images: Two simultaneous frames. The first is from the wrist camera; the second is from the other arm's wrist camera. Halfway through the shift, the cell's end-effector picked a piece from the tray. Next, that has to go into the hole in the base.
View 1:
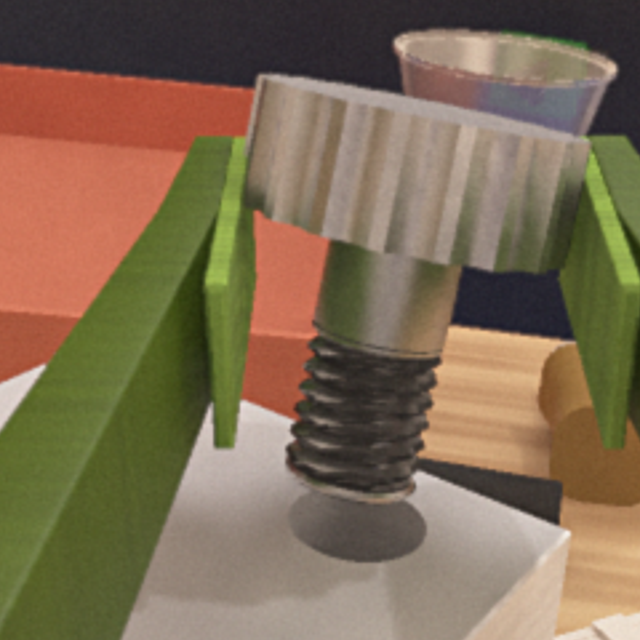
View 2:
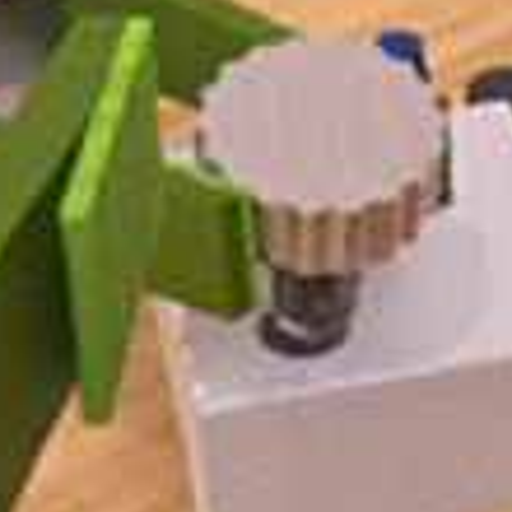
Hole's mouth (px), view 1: [357, 521]
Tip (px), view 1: [348, 479]
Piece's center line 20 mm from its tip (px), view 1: [382, 313]
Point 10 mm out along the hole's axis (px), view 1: [366, 445]
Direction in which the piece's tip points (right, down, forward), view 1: [-0.20, 0.98, 0.10]
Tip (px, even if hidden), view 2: [312, 301]
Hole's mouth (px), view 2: [303, 326]
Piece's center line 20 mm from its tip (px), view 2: [316, 224]
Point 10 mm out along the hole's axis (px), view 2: [302, 281]
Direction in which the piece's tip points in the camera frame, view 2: [-0.08, 0.73, 0.68]
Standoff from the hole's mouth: 5.0 mm
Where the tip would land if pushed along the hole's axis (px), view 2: [313, 324]
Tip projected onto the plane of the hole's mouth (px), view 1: [344, 517]

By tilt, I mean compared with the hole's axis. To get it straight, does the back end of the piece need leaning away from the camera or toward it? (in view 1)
Toward the camera

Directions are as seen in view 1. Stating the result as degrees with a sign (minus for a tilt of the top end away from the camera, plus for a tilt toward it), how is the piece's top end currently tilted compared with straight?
-11°

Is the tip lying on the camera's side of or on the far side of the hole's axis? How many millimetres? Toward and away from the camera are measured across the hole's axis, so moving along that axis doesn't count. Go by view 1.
0.7 mm to the far side

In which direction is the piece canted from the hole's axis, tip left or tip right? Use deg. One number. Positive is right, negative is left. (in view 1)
-5

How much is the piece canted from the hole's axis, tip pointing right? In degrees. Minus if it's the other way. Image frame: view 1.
-5

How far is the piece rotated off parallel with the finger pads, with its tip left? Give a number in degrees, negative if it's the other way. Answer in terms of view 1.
11

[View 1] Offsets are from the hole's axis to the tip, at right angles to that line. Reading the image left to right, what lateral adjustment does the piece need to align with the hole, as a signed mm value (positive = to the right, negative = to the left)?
+1.6 mm

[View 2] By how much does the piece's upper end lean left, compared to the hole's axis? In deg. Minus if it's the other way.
-3
